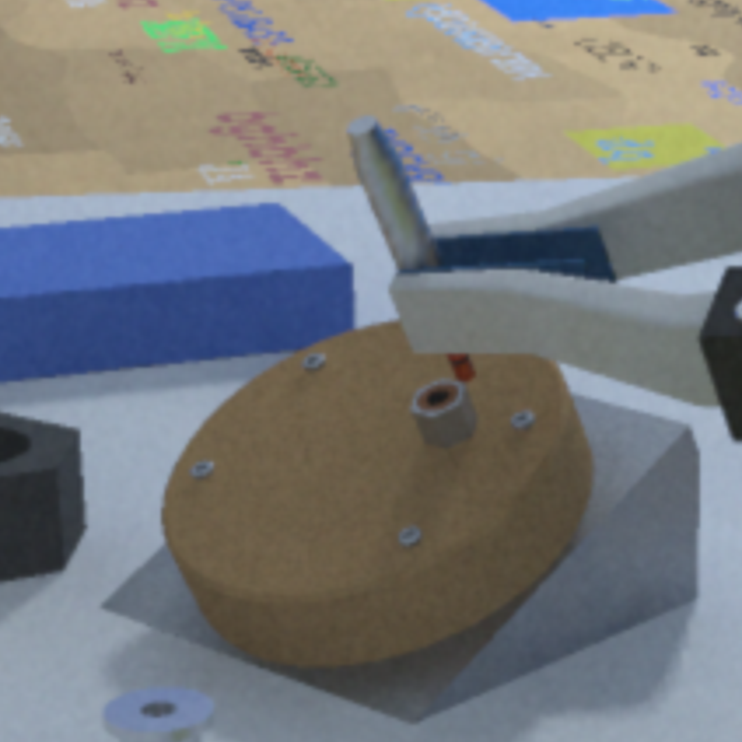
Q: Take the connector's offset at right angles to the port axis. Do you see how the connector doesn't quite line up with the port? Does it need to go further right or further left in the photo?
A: It needs to go further left.
